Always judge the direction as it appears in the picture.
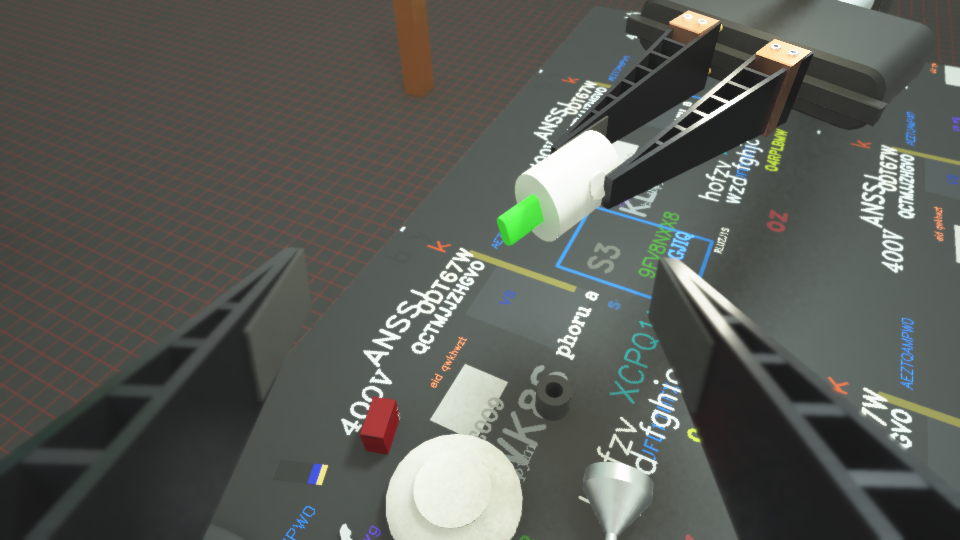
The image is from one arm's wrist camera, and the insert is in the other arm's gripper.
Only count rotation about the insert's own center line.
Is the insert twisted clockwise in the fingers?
No
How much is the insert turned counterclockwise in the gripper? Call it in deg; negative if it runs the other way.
19
